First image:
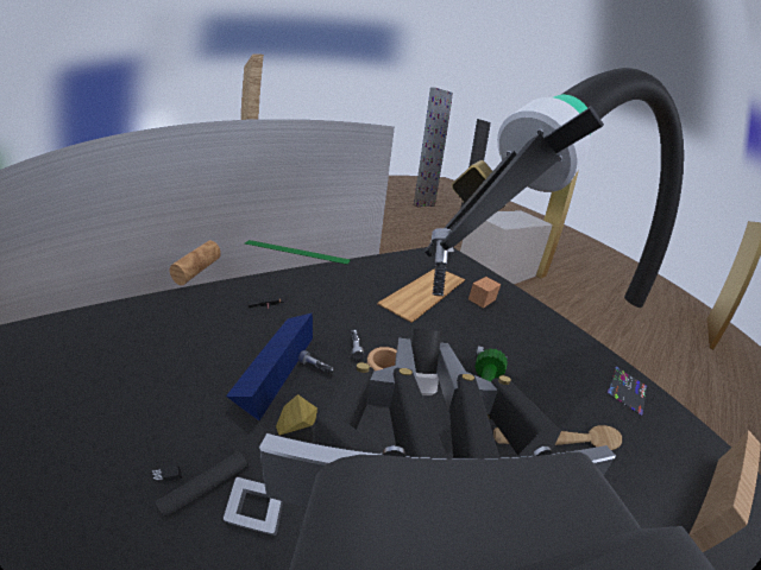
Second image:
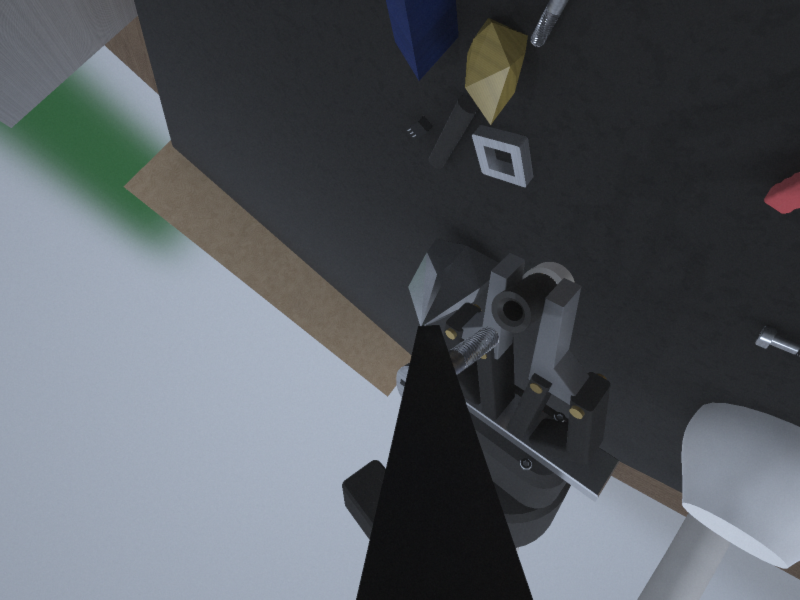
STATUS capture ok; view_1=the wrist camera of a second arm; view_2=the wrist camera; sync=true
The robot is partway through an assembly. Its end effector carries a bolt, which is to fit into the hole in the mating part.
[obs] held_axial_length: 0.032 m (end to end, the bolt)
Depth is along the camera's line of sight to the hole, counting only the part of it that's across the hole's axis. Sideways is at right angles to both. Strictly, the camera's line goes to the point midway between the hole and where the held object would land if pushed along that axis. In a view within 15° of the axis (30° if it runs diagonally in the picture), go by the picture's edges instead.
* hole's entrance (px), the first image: (427, 330)
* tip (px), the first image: (437, 295)
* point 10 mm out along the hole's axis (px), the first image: (430, 308)
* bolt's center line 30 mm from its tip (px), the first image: (443, 235)
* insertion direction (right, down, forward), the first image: [-0.13, 0.97, -0.18]
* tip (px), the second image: (490, 336)
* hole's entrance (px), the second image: (510, 312)
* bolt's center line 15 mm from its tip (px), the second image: (457, 359)
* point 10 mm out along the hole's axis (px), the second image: (493, 324)
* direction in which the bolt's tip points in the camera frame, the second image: [0.67, -0.32, 0.67]
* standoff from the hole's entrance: 17.0 mm
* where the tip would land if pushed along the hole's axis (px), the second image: (520, 314)
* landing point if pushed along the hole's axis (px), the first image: (433, 330)
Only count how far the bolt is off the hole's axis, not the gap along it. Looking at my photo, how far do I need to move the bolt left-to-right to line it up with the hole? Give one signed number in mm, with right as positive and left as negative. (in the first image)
-2.9 mm
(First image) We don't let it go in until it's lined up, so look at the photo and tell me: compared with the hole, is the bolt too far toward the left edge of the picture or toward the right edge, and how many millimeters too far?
Toward the right edge, 2.9 mm
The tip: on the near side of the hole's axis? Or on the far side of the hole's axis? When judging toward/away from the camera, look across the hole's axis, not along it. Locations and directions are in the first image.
far side
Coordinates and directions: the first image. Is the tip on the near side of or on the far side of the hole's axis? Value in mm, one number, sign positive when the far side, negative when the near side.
1.4
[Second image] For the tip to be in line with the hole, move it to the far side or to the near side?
far side
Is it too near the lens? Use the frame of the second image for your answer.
Yes
